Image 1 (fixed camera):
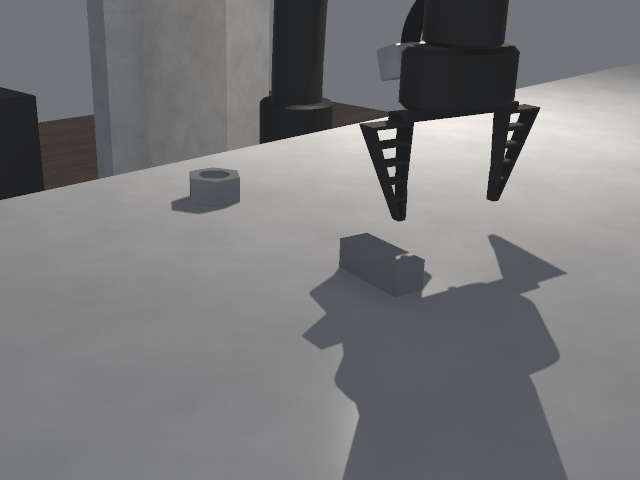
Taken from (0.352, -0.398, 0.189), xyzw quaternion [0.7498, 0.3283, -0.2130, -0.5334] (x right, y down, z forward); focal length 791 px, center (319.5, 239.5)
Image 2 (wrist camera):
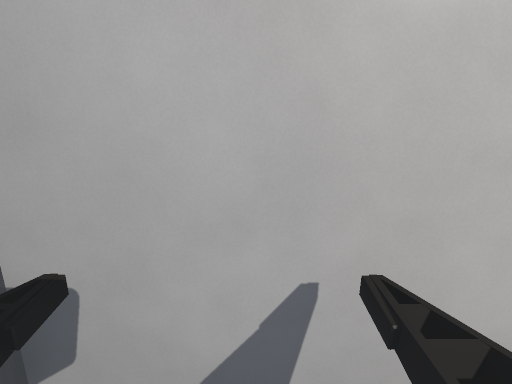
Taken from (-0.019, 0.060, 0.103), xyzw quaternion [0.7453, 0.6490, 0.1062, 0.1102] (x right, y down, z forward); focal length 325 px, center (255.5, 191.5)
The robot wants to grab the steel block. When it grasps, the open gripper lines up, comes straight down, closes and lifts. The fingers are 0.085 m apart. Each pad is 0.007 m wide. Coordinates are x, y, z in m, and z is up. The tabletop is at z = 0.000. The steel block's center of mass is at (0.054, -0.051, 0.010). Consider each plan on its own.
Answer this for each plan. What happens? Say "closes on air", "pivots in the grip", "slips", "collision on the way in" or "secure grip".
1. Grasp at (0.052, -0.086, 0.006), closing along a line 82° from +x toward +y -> collision on the way in
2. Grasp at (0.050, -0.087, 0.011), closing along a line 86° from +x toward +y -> collision on the way in
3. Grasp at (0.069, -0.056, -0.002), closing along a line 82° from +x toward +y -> collision on the way in
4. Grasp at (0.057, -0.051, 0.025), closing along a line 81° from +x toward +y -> closes on air
